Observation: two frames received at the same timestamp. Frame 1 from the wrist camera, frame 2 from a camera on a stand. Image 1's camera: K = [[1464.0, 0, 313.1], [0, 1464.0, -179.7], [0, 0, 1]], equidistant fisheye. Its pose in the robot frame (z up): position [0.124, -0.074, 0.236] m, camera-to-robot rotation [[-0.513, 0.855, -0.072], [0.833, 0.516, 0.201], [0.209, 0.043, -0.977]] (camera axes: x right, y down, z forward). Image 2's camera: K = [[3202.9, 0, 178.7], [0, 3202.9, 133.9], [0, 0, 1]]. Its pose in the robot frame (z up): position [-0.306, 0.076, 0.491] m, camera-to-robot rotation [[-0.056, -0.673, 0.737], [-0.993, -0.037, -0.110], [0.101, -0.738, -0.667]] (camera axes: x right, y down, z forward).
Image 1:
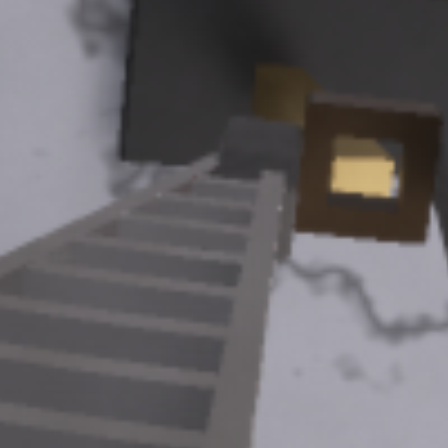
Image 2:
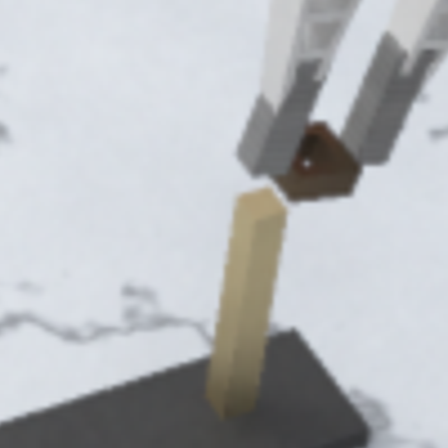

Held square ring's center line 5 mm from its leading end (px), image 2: (310, 155)
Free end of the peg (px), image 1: (361, 188)
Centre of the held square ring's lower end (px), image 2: (301, 175)
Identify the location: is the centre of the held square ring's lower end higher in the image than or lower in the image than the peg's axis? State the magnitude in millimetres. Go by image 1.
7 mm higher
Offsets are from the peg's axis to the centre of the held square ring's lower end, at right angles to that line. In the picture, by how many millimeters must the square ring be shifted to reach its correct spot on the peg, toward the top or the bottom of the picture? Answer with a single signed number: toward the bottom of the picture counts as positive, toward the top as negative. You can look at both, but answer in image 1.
+7 mm
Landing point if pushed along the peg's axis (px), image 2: (293, 220)
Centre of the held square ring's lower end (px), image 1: (365, 160)
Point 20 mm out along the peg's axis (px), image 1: (404, 237)
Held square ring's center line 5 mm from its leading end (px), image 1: (366, 170)
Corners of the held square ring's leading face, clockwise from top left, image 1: (308, 89), (439, 103), (422, 228), (293, 215)
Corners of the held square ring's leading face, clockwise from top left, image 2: (250, 153), (314, 147), (353, 197), (288, 205)
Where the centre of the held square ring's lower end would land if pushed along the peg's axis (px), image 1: (342, 134)
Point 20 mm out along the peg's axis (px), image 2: (274, 127)
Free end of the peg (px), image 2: (262, 202)
